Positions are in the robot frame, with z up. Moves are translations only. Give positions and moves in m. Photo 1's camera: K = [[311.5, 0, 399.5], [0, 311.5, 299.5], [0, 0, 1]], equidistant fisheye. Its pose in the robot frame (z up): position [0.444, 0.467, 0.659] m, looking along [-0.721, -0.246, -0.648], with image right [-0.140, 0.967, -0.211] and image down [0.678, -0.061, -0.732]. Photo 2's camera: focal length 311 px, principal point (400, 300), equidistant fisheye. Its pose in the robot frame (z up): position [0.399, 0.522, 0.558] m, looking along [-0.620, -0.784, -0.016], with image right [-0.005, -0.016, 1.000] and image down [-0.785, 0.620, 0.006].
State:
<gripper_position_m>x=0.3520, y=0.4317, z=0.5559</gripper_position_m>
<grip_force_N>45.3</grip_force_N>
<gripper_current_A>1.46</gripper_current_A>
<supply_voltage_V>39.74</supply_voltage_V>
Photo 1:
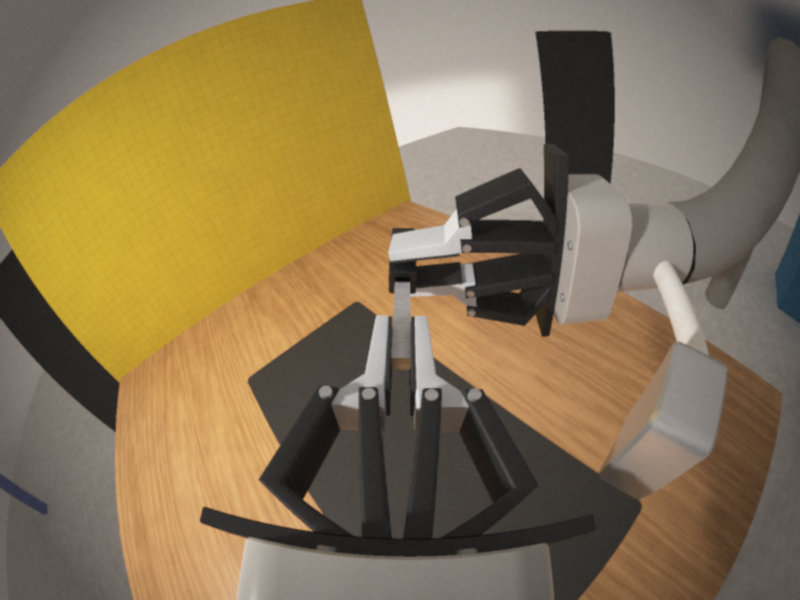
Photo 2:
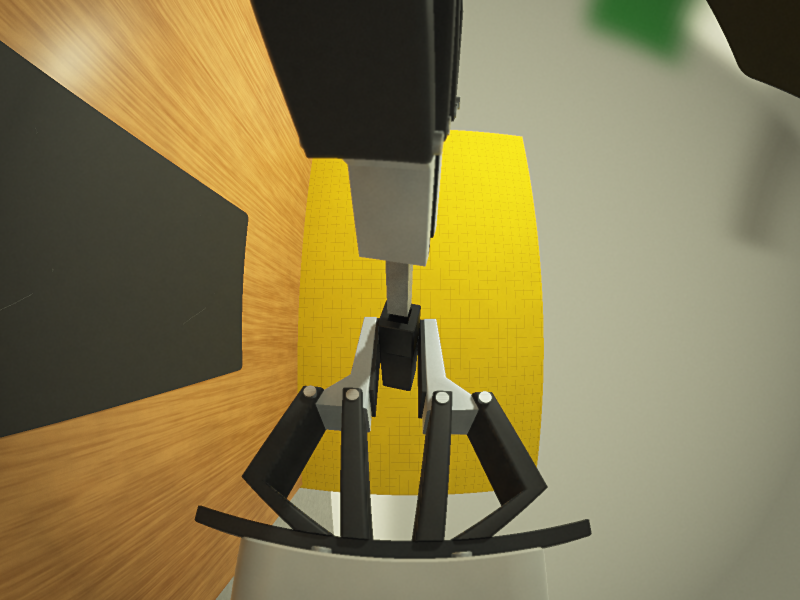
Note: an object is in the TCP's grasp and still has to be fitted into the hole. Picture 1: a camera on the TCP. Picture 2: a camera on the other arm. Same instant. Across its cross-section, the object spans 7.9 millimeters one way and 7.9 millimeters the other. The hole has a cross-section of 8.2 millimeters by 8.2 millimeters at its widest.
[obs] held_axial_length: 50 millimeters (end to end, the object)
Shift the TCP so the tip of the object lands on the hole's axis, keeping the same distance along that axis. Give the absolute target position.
x=0.3520, y=0.4317, z=0.5559
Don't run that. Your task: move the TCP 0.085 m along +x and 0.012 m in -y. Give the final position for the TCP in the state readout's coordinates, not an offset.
x=0.4370, y=0.4197, z=0.5559
